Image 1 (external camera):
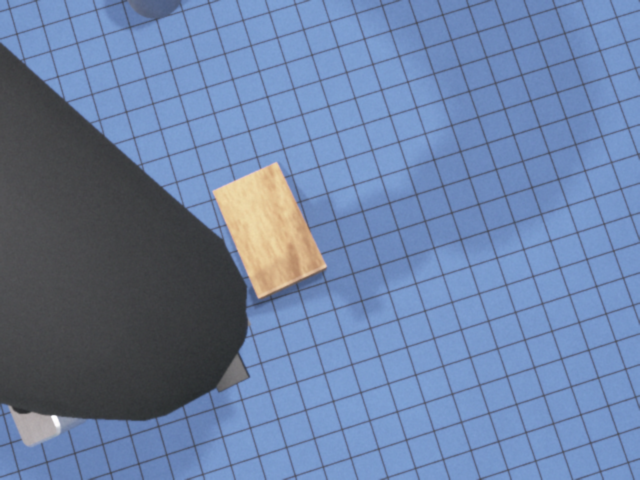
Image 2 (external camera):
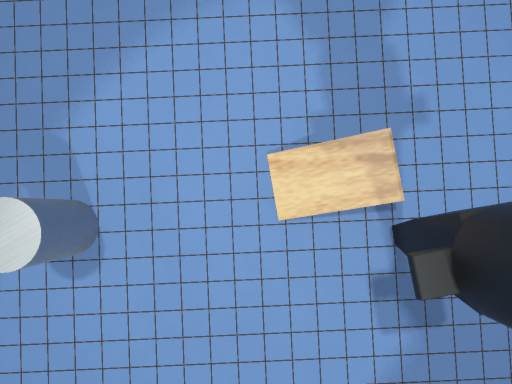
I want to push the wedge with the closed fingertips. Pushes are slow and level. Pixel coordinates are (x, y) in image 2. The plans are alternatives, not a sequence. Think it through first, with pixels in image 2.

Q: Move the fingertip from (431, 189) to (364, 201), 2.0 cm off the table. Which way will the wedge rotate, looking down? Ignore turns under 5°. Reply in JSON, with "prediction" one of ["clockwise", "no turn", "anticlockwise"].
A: Center of mass: (345, 174)
Looking along the push, its line passes 2.2 cm left of the center of mass.
Pushing on the left turns it clockwise.
Answer: {"prediction": "clockwise"}

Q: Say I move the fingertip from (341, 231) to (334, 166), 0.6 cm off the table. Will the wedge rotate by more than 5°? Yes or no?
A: Center of mass: (345, 174)
Looking along the push, its line passes 0.7 cm left of the center of mass.
Pushing on the left turns it clockwise.
Answer: Yes

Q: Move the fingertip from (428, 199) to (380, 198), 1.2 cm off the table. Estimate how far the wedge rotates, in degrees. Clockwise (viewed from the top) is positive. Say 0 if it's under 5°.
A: Center of mass: (345, 174)
Looking along the push, its line passes 1.8 cm left of the center of mass.
Pushing on the left turns it clockwise.
Answer: 7

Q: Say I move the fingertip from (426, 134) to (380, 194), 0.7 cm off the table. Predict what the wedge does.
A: Center of mass: (345, 174)
Looking along the push, its line passes 3.0 cm left of the center of mass.
Pushing on the left turns it clockwise.
Answer: It slides, and turns clockwise by about 15° (seen from above).
